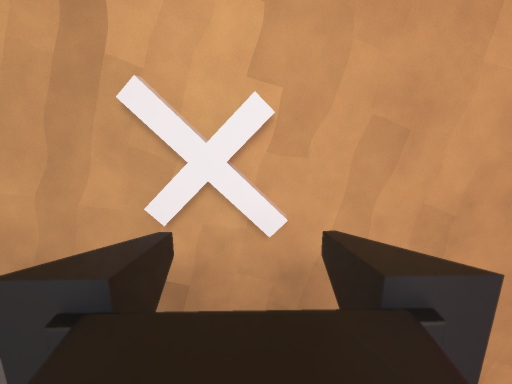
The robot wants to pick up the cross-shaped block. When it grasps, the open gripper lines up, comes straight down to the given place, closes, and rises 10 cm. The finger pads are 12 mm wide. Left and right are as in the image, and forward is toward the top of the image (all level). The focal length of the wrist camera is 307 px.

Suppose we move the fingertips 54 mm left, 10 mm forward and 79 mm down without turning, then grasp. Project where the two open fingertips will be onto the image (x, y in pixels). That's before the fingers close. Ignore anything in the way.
[118, 179] and [215, 179]

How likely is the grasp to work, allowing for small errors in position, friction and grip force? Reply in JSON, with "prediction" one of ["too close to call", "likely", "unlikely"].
{"prediction": "unlikely"}

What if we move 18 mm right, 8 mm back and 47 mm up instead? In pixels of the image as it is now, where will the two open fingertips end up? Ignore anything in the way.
[198, 336] and [414, 332]

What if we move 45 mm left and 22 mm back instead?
[76, 290] and [221, 288]
